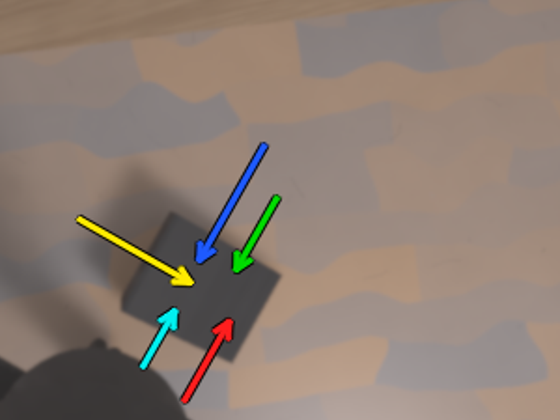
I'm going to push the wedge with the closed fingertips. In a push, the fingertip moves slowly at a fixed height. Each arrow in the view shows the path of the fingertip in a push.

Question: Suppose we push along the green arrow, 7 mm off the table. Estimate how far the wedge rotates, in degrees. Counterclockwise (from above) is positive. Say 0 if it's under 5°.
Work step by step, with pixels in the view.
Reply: The push goes from (276, 198) to (236, 269).
In the view, it goes mostly down.
The center of mass is at (187, 280).
The push's line passes right of the center of mass.
Pushing down, right of the center of mass, turns it clockwise.
Answer: -19
